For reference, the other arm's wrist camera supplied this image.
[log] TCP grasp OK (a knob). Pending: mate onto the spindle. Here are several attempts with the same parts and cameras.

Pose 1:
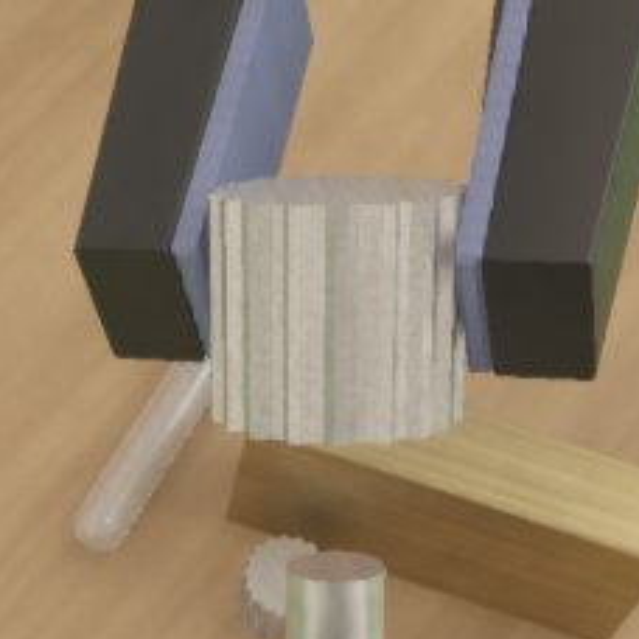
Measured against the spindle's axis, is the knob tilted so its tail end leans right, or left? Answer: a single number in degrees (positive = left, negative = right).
0

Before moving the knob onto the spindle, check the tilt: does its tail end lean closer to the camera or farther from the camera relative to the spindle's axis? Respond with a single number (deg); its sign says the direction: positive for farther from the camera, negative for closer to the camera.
0

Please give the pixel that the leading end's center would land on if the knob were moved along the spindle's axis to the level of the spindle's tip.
(335, 567)

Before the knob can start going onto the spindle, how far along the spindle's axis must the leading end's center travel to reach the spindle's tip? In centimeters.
1.01 cm

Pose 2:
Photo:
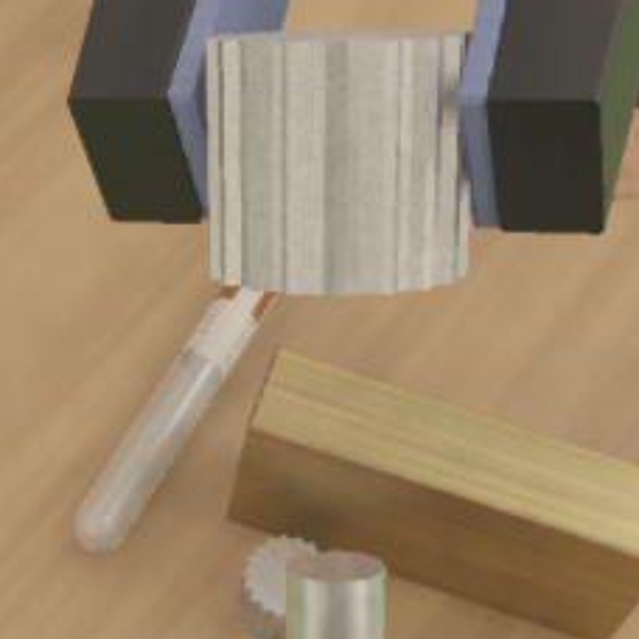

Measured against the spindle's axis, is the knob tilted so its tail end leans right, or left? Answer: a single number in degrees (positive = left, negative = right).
0

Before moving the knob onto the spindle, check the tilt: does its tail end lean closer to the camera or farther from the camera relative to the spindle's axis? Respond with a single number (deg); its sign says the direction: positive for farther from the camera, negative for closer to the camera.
0

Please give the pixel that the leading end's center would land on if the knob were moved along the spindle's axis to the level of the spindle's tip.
(335, 566)

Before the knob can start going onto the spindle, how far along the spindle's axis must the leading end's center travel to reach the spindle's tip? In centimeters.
1.88 cm

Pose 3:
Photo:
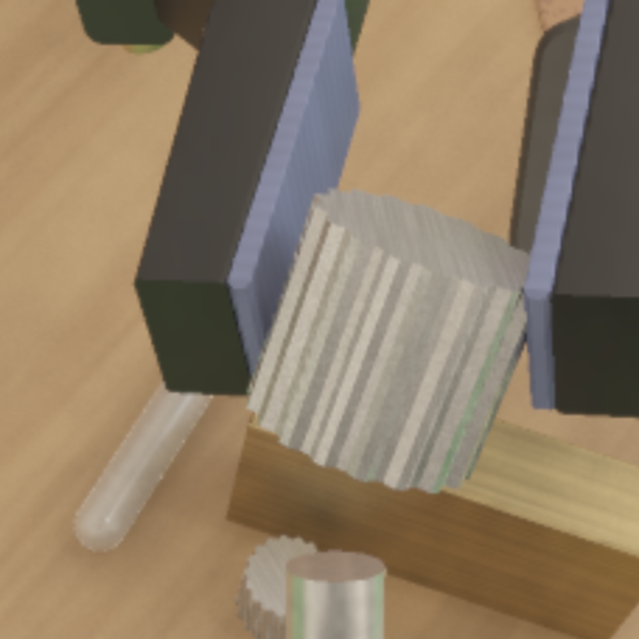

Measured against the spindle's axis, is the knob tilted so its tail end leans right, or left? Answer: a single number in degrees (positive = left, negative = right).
-19

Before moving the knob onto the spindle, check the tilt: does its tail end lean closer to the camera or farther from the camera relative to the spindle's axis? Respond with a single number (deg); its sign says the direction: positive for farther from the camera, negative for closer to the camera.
-7

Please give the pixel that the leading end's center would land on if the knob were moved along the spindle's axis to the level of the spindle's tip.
(357, 540)

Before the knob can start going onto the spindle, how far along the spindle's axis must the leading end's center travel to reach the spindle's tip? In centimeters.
0.74 cm

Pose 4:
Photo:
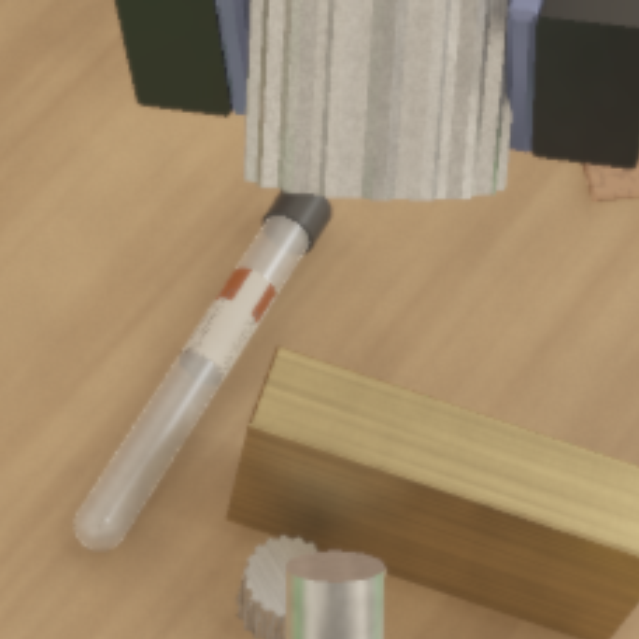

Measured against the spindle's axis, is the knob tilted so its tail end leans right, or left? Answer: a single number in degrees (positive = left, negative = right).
-3

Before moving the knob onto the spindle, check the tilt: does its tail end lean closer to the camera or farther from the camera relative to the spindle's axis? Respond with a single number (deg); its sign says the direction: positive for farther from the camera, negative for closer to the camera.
-1

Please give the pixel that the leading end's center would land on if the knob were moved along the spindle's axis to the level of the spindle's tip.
(367, 563)

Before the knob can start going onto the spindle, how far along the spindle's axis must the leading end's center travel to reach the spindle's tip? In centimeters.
2.41 cm

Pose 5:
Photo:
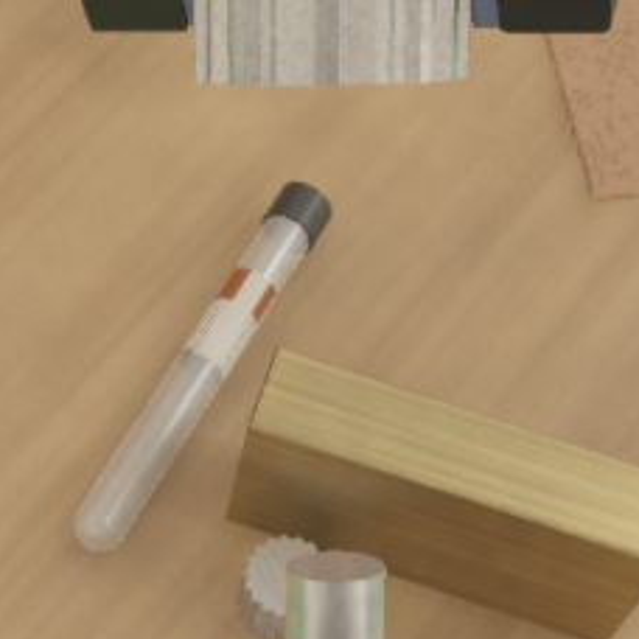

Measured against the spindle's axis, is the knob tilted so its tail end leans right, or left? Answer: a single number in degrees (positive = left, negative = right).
0

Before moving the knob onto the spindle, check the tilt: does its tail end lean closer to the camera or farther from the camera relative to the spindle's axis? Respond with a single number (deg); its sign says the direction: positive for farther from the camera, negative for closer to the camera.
+2

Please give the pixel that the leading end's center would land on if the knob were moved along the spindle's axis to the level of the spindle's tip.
(326, 575)

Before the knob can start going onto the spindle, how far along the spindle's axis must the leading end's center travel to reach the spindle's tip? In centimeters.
3.01 cm

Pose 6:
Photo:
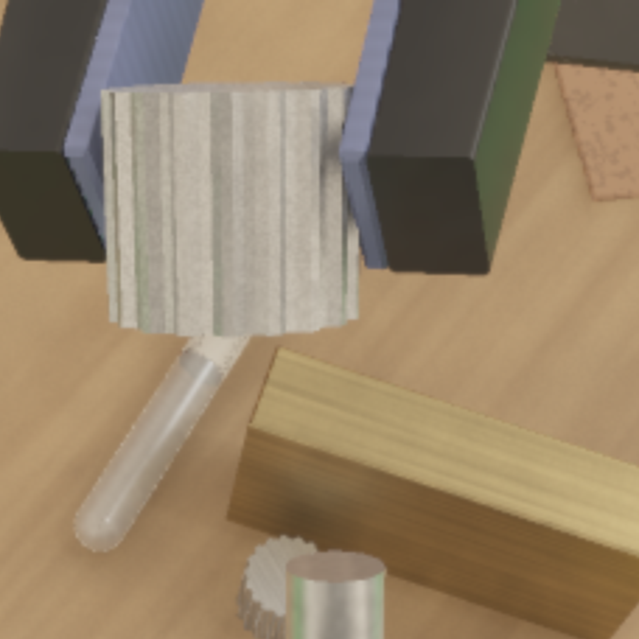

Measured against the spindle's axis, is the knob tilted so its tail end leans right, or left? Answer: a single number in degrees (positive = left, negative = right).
0

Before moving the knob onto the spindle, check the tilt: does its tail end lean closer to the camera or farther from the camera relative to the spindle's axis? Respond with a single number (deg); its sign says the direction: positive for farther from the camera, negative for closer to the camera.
+2

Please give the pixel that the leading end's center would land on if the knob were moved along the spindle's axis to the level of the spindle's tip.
(236, 556)

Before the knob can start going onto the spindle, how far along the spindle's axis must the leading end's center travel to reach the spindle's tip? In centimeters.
1.58 cm

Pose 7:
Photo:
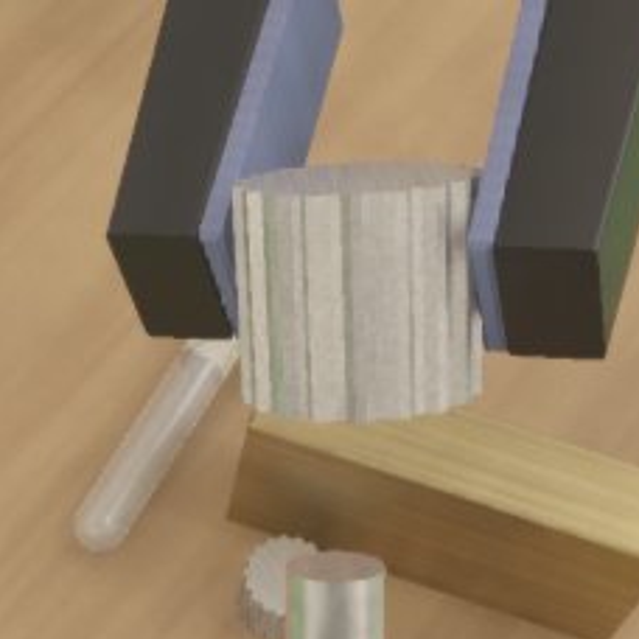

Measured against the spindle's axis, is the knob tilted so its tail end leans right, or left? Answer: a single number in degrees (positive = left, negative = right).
+2

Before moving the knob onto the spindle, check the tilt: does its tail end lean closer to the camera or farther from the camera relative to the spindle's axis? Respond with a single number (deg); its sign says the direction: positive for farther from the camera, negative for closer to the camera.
-1

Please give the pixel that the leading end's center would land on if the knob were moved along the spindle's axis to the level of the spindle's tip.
(359, 539)

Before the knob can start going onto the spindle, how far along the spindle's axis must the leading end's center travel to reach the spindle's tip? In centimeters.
1.01 cm

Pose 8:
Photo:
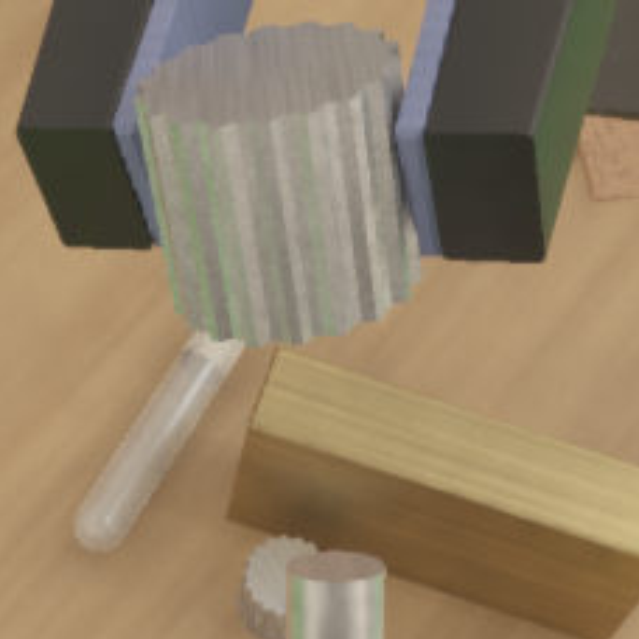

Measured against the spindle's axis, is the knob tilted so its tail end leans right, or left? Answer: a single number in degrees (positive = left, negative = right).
+8

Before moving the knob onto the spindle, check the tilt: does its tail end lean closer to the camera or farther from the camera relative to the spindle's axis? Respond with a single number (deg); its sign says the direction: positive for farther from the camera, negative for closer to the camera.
-17

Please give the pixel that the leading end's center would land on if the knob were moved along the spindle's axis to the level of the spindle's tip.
(297, 552)

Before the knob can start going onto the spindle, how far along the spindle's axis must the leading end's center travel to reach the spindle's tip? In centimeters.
1.76 cm
